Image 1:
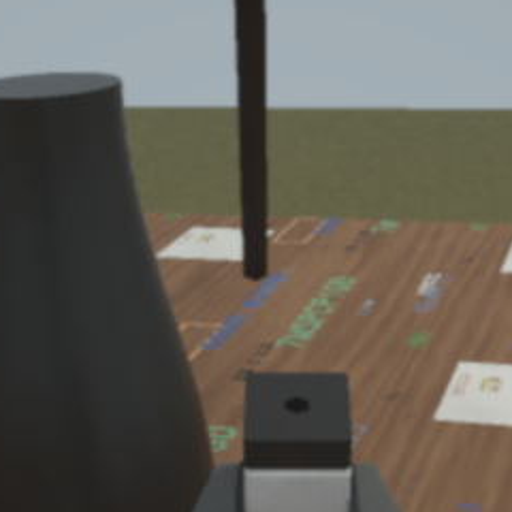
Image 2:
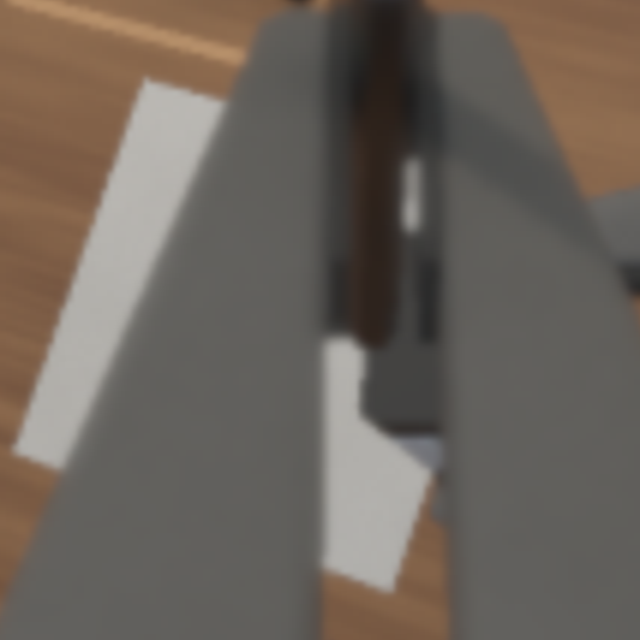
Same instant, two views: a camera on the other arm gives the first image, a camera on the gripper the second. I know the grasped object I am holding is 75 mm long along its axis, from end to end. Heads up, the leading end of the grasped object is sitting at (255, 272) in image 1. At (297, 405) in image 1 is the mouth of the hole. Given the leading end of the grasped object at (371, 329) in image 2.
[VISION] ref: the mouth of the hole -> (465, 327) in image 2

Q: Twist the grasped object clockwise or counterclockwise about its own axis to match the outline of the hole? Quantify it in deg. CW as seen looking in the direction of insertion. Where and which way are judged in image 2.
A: Hard to tell from this view: probably between 31 deg clockwise and 1 deg clockwise. A closer look or another angle would help.

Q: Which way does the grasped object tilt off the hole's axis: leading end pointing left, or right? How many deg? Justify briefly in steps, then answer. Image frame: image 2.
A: Leading end at (371, 329)
50 mm back along its center line: (381, 114)
If it were straight, that would be at (108, 101)
The difference has a component of 261.1 px right
At about 17.84 px/mm, that's 261.1 / 17.84 = 14.6 mm
Its tail end leans asin(14.6 / 50) = 17° that way, so its leading end points left
Final answer: left, 17 deg

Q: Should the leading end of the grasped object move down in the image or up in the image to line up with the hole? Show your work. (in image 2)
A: Leading end at (371, 329), hole at (465, 327)
Gap along the axis ≈ 21.2 mm
Pushed straight in, it lands at (454, 401)
Its miss has a component of 73.2 px down in the image
Scale that way ≈ 13.42 px/mm
Offset = 73.2 / 13.42 = 5.5 mm
Final answer: up

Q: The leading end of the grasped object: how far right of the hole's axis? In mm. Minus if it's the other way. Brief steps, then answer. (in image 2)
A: Leading end at (371, 329), hole at (465, 327)
Gap along the axis ≈ 21.2 mm
Pushed straight in, it lands at (454, 401)
Its miss has a component of 12.5 px left
Scale that way ≈ 13.44 px/mm
Offset = 12.5 / 13.44 = 0.9 mm
Final answer: -0.9

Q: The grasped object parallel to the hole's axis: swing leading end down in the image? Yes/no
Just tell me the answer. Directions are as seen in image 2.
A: yes

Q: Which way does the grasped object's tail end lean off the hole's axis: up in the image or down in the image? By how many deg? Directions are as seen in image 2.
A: down, 2 deg
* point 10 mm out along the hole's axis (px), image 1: (297, 345)
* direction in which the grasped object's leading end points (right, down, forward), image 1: [0.00, 0.55, 0.83]
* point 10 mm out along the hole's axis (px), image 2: (428, 292)
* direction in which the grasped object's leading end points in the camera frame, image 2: [0.00, 0.34, 0.94]
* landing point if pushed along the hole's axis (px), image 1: (257, 403)
